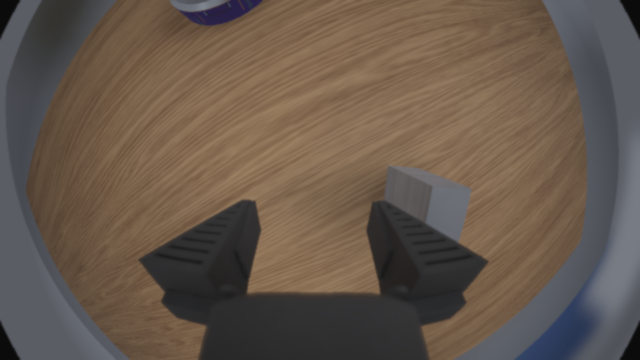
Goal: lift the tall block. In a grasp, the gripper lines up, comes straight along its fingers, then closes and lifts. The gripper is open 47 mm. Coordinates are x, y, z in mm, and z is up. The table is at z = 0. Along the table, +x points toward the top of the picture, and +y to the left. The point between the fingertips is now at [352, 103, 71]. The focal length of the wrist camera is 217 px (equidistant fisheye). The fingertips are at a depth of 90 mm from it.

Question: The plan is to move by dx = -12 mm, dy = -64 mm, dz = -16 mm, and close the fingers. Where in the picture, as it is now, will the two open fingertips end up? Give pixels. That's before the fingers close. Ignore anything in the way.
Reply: [391, 224] and [460, 219]

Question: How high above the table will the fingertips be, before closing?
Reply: 55 mm

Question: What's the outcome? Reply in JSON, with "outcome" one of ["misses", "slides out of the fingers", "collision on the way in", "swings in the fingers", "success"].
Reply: {"outcome": "success"}
